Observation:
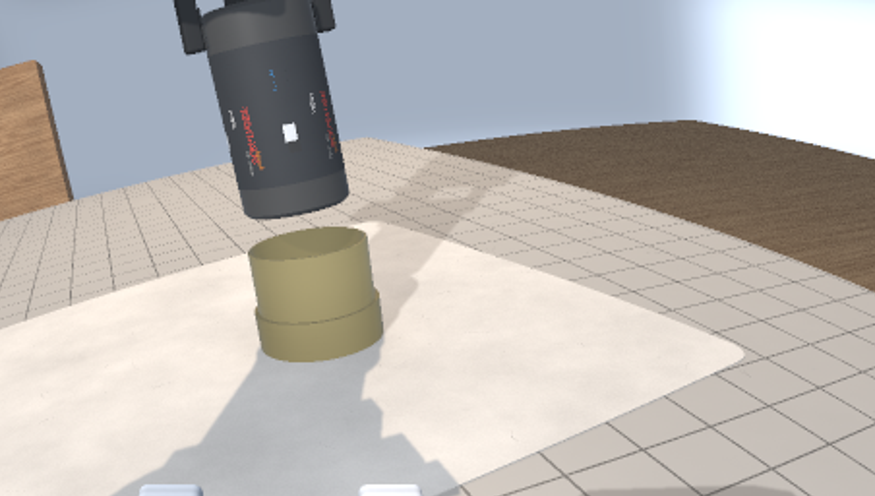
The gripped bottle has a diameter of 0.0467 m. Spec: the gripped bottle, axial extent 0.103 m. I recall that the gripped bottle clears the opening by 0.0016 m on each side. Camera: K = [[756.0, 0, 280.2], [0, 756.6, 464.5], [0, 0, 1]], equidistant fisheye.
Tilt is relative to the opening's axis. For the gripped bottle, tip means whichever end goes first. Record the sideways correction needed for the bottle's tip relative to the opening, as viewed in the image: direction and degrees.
Left, 2.3°
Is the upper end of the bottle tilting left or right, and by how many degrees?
Left, 2.3 degrees
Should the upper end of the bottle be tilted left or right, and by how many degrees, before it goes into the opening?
Right, 2.3 degrees
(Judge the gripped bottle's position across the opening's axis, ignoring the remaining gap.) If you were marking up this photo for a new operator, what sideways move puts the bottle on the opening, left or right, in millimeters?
Right, 1.5 mm
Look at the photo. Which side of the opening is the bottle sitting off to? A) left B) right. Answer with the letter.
A
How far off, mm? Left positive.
1.5 mm
